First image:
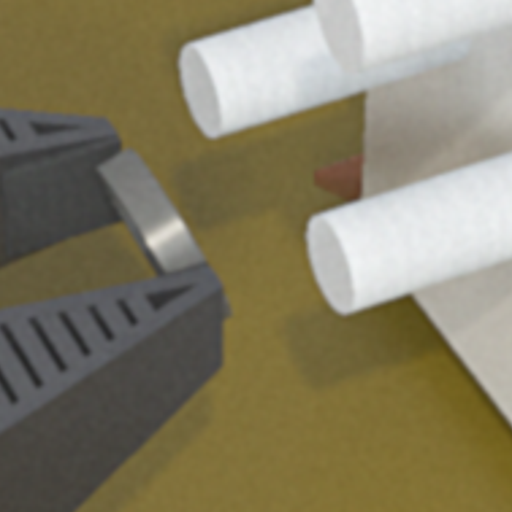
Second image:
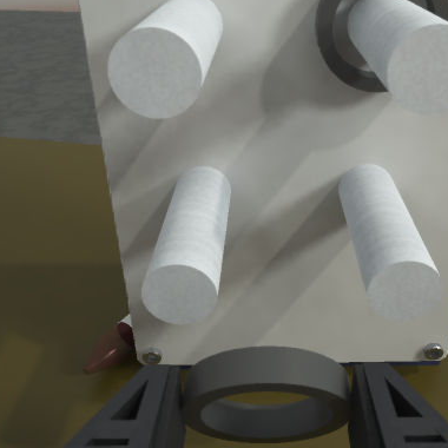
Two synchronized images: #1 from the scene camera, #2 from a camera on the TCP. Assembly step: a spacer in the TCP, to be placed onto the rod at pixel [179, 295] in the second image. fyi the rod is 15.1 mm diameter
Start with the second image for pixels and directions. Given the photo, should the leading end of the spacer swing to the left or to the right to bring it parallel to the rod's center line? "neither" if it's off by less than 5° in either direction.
neither
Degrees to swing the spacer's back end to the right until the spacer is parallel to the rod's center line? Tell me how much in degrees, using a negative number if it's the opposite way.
-2
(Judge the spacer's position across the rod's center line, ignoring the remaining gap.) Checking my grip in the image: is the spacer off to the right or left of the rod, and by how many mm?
Right, 18.5 mm
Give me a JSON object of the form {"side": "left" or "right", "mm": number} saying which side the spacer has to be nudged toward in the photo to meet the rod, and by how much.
{"side": "left", "mm": 18.5}
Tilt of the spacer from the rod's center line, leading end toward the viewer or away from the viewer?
Toward
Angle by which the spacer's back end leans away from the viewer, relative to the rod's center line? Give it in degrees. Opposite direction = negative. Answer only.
20
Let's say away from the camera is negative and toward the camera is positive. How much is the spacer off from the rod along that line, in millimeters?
-8.9 mm
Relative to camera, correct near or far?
Near
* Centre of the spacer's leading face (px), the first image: [181, 231]
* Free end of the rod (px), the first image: [200, 91]
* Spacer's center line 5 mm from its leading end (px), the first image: [154, 248]
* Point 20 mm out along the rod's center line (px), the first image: [83, 127]
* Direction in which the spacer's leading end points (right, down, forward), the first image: [0.85, -0.52, -0.04]
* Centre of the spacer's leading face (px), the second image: [266, 381]
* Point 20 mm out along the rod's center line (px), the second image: [160, 378]
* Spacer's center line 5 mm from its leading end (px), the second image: [266, 410]
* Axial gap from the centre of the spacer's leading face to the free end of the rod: 0.0114 m
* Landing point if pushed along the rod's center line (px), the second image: [266, 336]
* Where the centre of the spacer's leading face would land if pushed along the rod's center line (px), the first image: [248, 210]
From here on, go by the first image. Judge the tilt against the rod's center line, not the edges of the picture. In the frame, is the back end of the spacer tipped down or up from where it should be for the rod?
down
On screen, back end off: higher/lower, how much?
Lower, 14°
